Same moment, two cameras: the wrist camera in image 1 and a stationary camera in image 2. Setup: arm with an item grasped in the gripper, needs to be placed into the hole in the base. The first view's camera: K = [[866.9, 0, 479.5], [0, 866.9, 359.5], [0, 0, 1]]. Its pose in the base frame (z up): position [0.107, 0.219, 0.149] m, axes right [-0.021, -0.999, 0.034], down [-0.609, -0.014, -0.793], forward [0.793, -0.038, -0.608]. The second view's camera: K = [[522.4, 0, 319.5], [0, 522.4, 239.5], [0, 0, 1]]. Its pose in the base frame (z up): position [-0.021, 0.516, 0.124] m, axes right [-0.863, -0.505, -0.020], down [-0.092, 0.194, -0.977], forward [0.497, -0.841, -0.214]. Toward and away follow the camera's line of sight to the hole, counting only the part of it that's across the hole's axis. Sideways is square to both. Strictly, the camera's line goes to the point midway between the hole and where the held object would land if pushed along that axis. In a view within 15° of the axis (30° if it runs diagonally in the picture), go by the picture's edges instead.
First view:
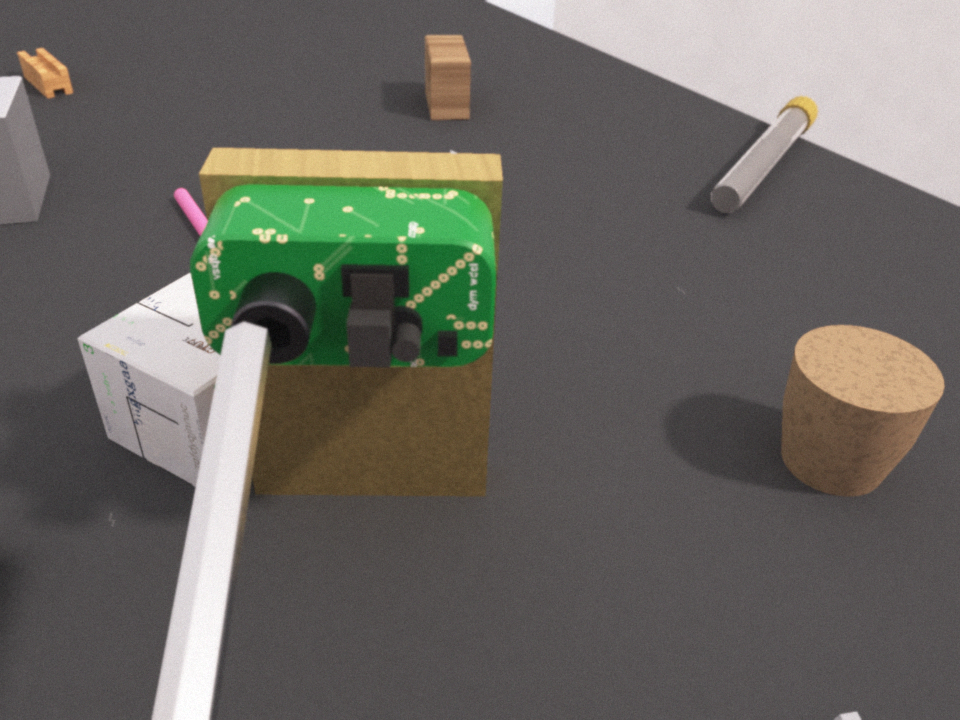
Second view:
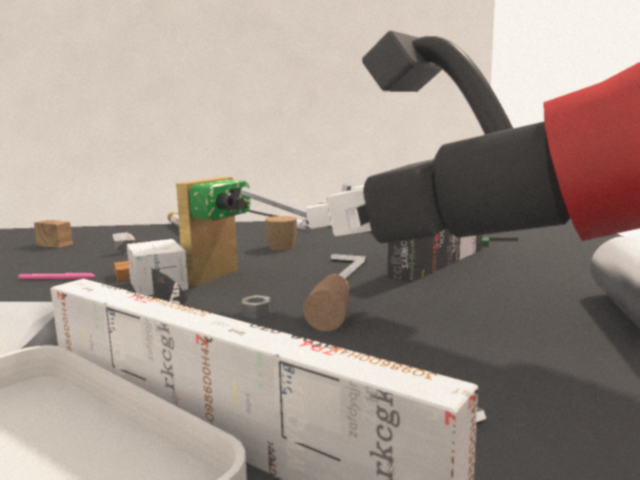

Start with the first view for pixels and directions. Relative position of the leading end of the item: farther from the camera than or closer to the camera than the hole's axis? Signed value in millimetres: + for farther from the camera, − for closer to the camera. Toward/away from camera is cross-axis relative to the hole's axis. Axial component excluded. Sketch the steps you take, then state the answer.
The first view: tip at (249, 335), hole at (269, 335)
The second view: tip at (242, 190), hole at (230, 201)
Let g be the gap along the axis, d the offset away from the first view's camera, and s the offset to the right in the first view
s ≈ -2.6 mm
In the first view it looks 0.7 mm out along the axis: 0.61 g + 0.79 d + 0.01 s = 0.7
In the second view it looks 7.6 mm out along the axis: 0.77 g - 0.11 d + 0.63 s = 7.6
Solving: g = 10.9 mm, d = -7.5 mm
=> -7.5
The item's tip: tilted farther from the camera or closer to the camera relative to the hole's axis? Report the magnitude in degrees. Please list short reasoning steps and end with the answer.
Tip at (249, 335)
30 mm back along its center line: (213, 549)
If it were straight, that would be at (192, 509)
The difference has a component of 41.6 px farther from the camera
At about 6.36 px/mm, that's 41.6 / 6.36 = 6.5 mm
Its rear end leans asin(6.5 / 30) = 13° that way, so its tip points closer to the camera
=> 13° closer
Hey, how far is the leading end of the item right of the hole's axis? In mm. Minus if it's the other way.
-2.6
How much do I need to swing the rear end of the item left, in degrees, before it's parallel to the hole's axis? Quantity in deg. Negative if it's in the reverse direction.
6
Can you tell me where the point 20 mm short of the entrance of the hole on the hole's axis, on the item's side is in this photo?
(242, 428)
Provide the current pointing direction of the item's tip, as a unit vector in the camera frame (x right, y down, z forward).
[-0.04, -0.78, 0.62]
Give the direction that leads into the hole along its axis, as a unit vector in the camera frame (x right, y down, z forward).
[-0.02, -0.61, 0.79]
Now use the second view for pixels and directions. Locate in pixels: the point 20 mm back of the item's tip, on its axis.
(267, 199)
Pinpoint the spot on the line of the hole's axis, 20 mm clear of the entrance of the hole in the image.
(254, 203)
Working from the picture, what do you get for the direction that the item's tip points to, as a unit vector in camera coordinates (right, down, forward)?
[-0.85, -0.32, 0.41]
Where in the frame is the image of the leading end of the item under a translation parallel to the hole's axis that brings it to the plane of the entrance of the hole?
(229, 190)
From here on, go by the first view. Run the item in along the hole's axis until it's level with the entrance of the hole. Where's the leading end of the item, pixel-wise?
(264, 288)
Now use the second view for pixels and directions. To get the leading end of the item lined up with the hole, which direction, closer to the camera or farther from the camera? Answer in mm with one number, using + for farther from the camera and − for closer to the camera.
1.2
